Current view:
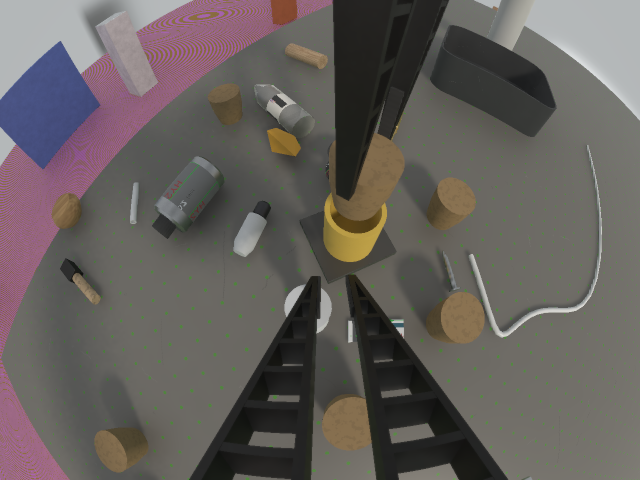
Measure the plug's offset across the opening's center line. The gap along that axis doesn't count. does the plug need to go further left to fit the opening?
no
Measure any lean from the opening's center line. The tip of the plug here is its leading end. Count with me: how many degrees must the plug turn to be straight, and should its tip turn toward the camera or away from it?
2.6 degrees, away from the camera.
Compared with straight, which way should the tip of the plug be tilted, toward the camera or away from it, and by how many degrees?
Away from the camera, 2.6°
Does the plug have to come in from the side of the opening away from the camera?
No
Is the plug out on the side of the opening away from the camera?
No
